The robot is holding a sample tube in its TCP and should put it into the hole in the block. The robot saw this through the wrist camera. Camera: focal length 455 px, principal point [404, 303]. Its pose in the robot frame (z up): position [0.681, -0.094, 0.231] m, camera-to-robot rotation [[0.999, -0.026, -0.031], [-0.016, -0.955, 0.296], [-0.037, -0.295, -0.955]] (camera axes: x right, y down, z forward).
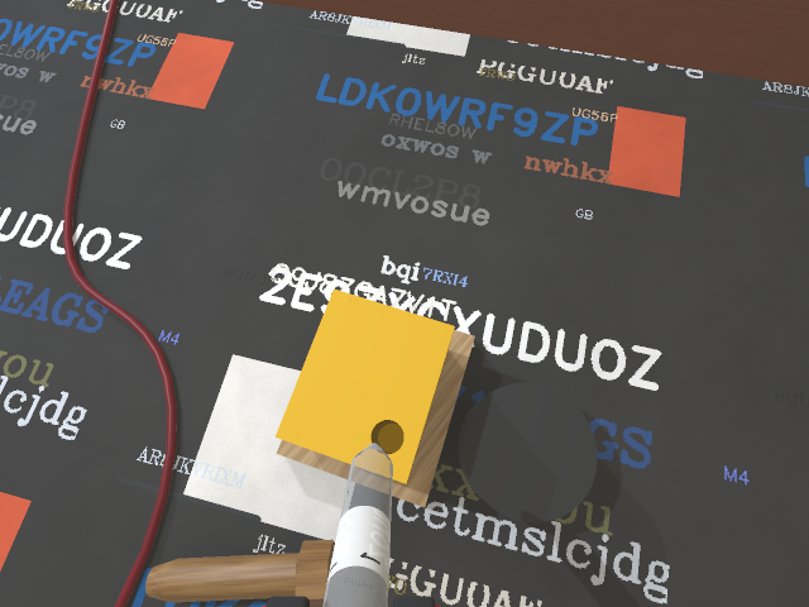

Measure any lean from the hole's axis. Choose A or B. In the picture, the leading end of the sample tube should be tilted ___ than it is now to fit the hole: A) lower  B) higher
A
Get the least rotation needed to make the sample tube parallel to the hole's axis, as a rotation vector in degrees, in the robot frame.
[-30, -1, 0]
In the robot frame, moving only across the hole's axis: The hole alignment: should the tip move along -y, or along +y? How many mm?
3 mm +y
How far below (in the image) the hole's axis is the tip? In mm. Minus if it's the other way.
3
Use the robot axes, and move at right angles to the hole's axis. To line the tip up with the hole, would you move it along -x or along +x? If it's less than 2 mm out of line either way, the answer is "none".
none
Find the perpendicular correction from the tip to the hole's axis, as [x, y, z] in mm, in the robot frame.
[0.5, 3.4, 0.0]
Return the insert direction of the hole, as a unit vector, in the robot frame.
[0.00, 0.00, -1.00]
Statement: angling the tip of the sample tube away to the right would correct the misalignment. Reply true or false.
true
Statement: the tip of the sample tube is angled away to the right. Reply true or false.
false
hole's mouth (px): [387, 436]
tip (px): [374, 447]
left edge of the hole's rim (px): [370, 436]
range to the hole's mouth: 17.4 cm
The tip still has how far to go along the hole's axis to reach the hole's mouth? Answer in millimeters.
Hard to tell from nearly end-on: roughly 38 to 57 mm. A look from the side would help.
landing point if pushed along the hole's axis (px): [386, 446]
